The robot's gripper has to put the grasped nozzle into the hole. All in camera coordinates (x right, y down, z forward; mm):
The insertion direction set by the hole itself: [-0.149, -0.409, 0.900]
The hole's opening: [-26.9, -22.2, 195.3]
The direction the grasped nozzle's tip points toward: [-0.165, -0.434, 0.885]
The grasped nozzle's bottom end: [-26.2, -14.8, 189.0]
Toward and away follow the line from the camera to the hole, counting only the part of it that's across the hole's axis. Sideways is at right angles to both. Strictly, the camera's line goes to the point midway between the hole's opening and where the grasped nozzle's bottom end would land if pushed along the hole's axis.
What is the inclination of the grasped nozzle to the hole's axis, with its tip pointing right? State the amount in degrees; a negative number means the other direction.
-1

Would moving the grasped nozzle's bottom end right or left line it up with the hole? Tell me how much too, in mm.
0.6 mm right

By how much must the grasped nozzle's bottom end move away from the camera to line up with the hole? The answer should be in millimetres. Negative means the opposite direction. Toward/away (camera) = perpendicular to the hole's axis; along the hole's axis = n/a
-4.1

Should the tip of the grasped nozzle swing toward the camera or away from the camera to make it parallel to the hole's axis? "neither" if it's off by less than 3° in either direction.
neither
